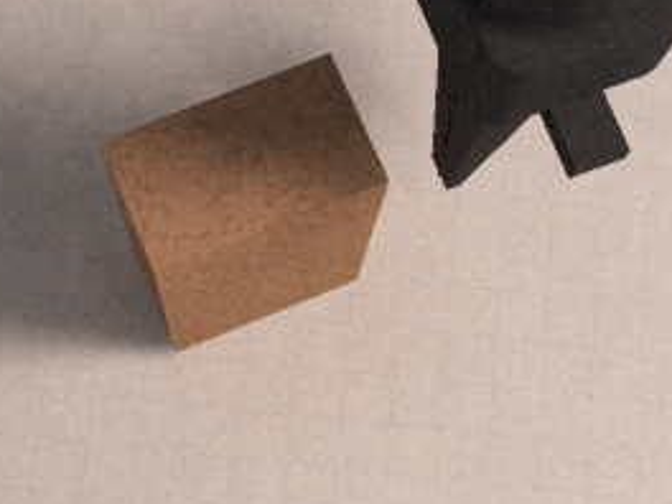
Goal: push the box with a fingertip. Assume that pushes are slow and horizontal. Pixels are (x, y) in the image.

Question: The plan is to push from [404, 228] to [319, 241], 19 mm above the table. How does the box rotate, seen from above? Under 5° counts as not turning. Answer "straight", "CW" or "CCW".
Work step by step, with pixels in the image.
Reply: In the image, it goes mostly left.
The center of mass is at [244, 219]. Projected to the push's height, it's at [244, 248].
The push's line passes through the center of mass.
Pushing left, through the center of mass, slides it with almost no turn.
Answer: straight
